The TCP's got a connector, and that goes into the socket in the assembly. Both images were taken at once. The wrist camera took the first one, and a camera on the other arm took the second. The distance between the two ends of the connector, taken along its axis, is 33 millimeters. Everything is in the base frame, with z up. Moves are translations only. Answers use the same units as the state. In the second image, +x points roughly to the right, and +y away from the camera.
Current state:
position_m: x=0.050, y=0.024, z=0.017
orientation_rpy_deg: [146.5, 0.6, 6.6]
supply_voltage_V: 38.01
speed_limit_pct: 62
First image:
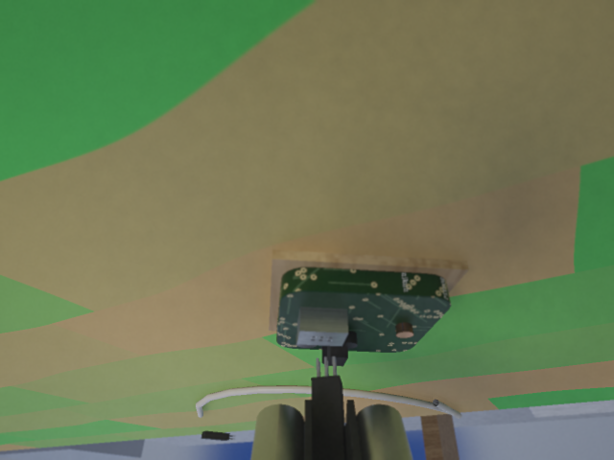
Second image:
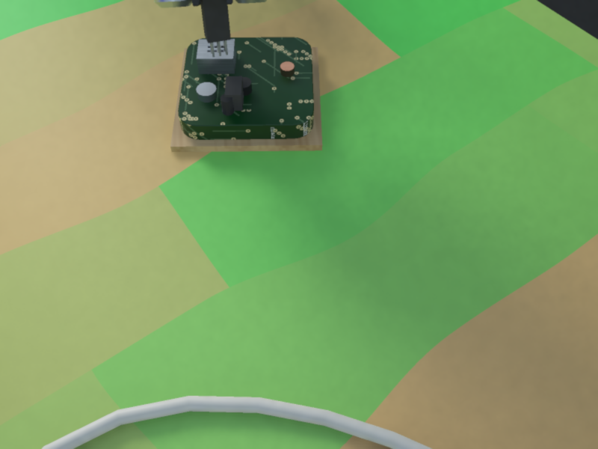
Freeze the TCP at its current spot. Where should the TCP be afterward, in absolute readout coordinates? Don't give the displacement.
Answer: x=0.050, y=0.024, z=0.017
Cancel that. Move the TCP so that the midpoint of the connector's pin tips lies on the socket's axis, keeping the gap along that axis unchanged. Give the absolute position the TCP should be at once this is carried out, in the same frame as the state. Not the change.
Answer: x=0.047, y=0.032, z=0.017
